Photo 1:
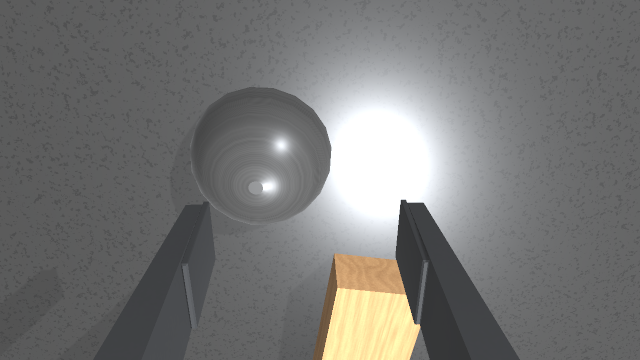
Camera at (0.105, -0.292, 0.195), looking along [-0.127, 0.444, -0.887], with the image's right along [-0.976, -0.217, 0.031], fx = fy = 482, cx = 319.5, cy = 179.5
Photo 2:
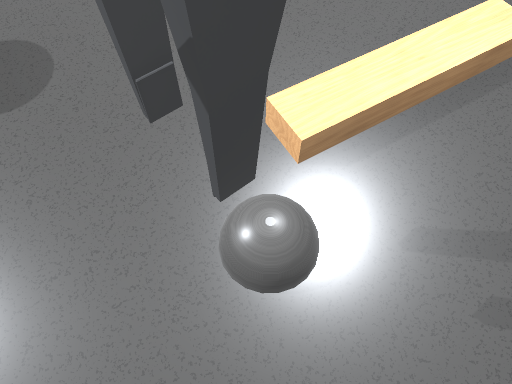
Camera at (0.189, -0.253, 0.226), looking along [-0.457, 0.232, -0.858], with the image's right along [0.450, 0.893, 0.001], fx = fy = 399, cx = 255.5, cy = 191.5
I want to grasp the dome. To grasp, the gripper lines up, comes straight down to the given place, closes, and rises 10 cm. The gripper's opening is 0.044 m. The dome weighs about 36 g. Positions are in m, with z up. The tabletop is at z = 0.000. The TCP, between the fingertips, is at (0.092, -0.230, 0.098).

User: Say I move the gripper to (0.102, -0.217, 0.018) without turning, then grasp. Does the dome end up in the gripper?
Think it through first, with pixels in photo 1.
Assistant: Open fingertips: (217, 140) and (328, 139)
Their height above the table: 0.018 m
Way in: a finger hits the dome at (215, 166).
Answer: No

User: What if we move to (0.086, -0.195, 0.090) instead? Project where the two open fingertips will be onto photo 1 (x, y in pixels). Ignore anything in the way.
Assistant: (223, 318) and (377, 315)

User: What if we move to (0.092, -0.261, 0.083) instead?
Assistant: (238, 87) and (423, 87)
